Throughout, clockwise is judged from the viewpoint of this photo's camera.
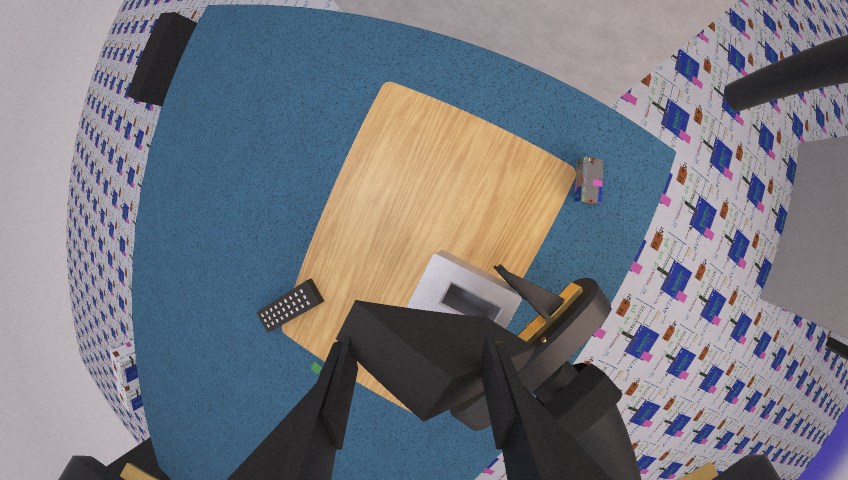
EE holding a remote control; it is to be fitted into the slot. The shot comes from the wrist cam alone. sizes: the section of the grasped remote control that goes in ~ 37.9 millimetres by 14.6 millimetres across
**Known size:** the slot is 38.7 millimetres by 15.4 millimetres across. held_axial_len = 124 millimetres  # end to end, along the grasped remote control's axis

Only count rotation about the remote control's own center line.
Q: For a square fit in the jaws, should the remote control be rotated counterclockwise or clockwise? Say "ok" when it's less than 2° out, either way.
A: counterclockwise
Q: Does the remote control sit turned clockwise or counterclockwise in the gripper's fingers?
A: clockwise
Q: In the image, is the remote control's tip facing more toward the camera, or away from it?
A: away
